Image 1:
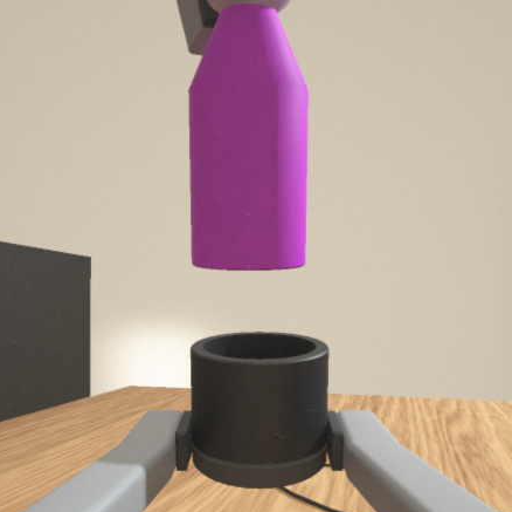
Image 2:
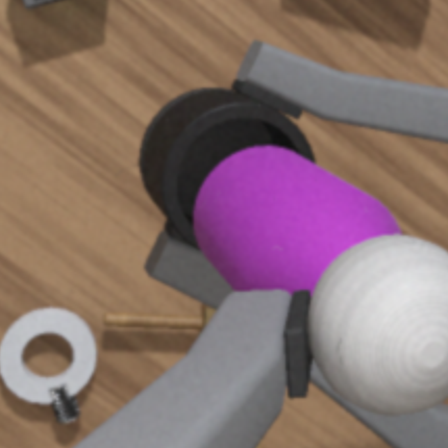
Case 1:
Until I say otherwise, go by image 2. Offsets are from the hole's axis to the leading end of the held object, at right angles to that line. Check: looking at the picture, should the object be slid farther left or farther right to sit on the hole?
Farther right
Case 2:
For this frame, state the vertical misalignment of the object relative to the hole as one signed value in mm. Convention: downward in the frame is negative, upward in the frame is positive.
-2.2 mm
